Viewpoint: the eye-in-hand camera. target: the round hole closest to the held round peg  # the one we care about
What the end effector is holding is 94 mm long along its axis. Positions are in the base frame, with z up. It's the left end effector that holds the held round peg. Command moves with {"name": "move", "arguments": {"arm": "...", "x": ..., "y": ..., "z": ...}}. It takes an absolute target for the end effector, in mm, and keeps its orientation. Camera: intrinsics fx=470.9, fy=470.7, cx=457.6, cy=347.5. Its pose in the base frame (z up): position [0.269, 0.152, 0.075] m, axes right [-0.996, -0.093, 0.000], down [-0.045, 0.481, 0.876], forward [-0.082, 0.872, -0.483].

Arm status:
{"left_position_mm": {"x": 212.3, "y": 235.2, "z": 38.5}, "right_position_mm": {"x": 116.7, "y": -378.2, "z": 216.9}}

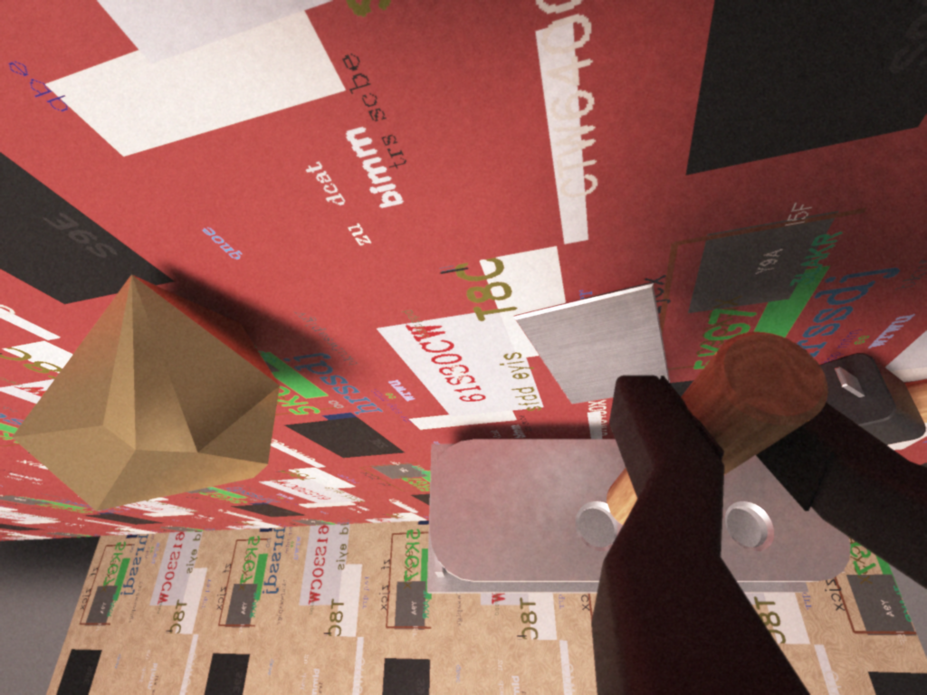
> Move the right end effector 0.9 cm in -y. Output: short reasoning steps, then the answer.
Now at {"x": 116.7, "y": -378.2, "z": 216.9}
Move by {"x": 0.0, "y": -9.0, "z": 0.0}
x: 116.7 + 0.0 = 116.7
y: -378.2 - 9.0 = -387.2
z: 216.9 + 0.0 = 216.9
Answer: {"name": "move", "arguments": {"arm": "right", "x": 116.7, "y": -387.2, "z": 216.9}}
